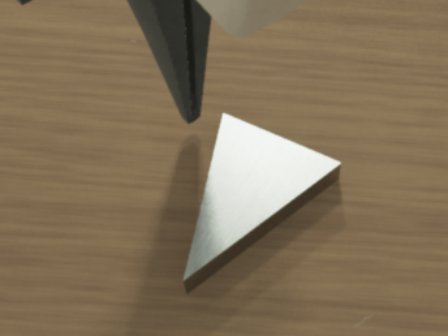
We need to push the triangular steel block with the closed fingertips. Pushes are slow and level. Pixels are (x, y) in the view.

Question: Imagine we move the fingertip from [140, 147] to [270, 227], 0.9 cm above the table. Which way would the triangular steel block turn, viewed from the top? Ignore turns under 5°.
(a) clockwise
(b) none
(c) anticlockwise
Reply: c
